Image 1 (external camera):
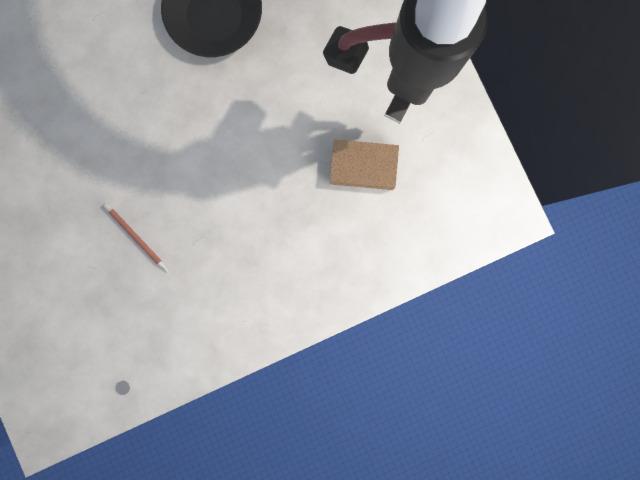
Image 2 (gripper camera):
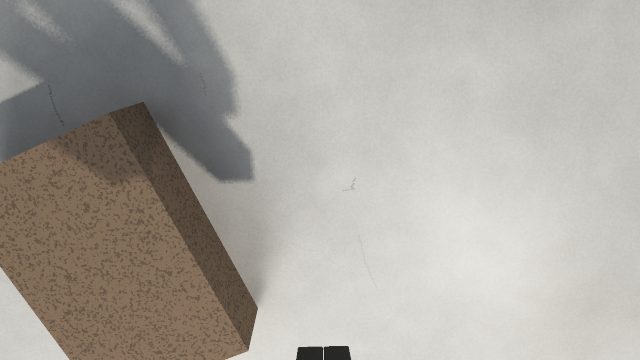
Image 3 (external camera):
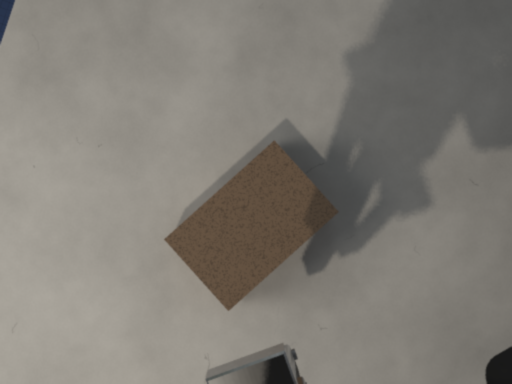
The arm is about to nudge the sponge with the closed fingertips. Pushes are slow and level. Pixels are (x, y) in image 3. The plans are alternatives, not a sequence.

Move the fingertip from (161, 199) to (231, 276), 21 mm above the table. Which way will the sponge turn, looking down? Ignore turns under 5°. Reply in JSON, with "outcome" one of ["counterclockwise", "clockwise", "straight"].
{"outcome": "counterclockwise"}

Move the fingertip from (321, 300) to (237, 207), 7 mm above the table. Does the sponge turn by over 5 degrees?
No

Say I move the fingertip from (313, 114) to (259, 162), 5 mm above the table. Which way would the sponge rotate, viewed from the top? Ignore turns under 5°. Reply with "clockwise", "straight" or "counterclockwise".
counterclockwise

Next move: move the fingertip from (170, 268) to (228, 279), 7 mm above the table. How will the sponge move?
It slides, and turns counterclockwise by about 20° (seen from above).

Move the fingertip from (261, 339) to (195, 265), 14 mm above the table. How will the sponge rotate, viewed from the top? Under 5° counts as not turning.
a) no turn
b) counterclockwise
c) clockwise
c

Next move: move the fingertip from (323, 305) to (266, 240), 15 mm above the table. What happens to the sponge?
It slides along with almost no turn.

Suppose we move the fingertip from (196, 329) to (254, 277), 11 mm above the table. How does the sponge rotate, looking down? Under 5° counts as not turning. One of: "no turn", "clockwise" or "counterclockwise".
counterclockwise

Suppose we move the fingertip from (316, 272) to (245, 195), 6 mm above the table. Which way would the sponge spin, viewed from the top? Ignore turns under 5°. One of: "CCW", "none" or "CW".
CCW
